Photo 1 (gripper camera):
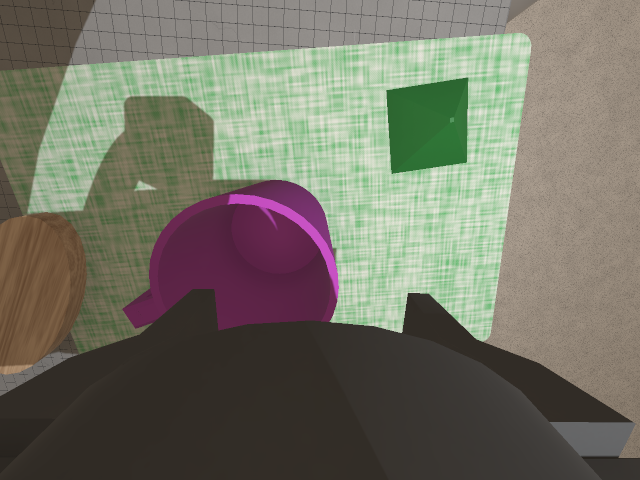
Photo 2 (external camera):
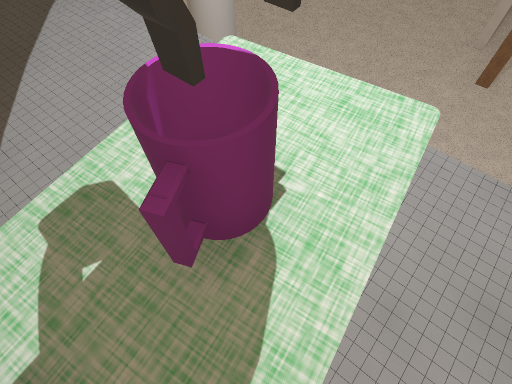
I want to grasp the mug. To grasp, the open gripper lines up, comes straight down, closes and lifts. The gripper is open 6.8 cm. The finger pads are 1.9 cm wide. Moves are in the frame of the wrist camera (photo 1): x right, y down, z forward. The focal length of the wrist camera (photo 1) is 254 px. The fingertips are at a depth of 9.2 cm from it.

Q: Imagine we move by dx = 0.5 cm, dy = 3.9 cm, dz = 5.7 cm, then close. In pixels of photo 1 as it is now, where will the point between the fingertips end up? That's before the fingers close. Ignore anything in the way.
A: (322, 351)

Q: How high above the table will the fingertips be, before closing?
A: 7.0 cm

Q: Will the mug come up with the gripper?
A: No

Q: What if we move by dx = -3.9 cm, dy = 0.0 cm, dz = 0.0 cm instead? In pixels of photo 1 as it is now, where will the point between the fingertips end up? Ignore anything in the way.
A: (204, 315)

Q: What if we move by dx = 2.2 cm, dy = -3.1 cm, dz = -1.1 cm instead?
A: (379, 228)

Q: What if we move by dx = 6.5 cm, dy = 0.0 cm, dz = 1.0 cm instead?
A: (475, 308)
